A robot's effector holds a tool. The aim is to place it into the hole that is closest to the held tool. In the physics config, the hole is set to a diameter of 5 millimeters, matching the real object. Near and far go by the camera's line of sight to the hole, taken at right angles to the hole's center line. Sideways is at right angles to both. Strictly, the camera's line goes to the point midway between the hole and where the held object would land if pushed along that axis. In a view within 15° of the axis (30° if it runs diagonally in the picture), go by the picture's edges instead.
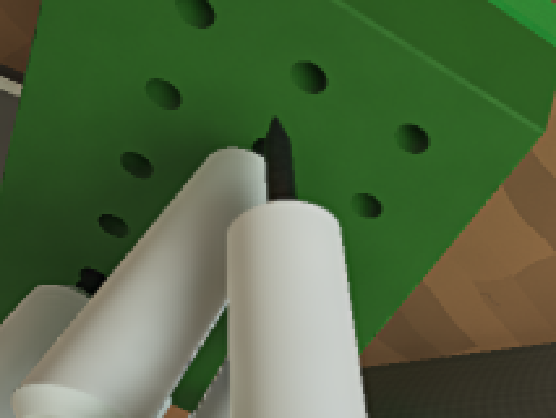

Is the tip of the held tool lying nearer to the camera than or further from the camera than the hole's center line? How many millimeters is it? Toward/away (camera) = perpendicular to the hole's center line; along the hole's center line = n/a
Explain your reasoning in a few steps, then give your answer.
Tip at (275, 117), hole at (308, 77)
Gap along the axis ≈ 7.6 mm
Pushed straight in, it lands at (298, 87)
Its miss has a component of 13.8 px further from the camera
Scale that way ≈ 5.77 px/mm
Offset = 13.8 / 5.77 = 2.4 mm
Answer: further, 2.4 mm
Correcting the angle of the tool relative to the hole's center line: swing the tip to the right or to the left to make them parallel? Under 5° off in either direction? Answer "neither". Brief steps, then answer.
Tip at (275, 117)
30 mm back along its center line: (291, 309)
If it were straight, that would be at (149, 282)
The difference has a component of 130.6 px to the right
At about 10.44 px/mm, that's 130.6 / 10.44 = 12.5 mm
Its tail end leans asin(12.5 / 30) = 25° that way, so its tip points to the left
Answer: right
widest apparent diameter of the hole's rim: 40 px
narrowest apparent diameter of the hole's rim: 29 px
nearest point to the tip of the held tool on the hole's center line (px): (286, 107)
